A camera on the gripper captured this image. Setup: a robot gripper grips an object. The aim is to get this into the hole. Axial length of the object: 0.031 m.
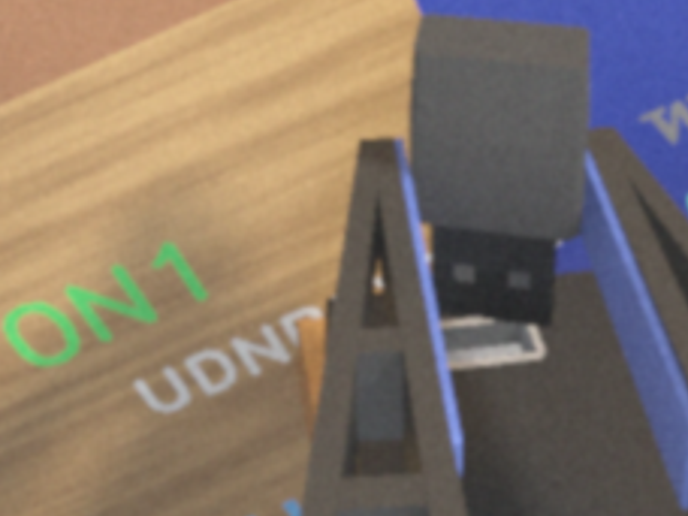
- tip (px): (491, 305)
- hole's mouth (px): (477, 341)
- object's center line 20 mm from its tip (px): (498, 140)
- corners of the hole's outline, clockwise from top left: (417, 330), (524, 318), (538, 352), (427, 365)
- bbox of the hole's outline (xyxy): [417, 318, 538, 365]
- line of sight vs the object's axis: 47 degrees
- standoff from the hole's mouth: 12.0 mm
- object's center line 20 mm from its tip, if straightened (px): (505, 146)
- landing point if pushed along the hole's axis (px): (483, 390)
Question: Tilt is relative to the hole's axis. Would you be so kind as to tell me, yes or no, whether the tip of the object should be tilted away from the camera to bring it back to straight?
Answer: Yes
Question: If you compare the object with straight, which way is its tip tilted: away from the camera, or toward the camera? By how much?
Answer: Toward the camera, 2 degrees
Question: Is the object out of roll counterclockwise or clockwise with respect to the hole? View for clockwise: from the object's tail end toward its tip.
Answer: clockwise
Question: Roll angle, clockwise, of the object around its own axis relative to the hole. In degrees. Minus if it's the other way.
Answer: 20
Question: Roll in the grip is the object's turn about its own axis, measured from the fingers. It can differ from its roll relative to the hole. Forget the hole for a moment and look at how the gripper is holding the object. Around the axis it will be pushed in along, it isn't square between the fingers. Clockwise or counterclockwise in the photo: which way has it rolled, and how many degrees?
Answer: clockwise, 15 degrees
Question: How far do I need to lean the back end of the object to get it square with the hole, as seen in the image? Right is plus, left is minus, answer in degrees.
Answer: 2°
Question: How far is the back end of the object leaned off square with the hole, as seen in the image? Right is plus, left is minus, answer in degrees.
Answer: -2°
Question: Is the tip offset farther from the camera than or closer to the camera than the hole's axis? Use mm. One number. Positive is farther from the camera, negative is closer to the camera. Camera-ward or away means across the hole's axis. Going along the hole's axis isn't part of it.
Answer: -6.4
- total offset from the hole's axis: 6.5 mm
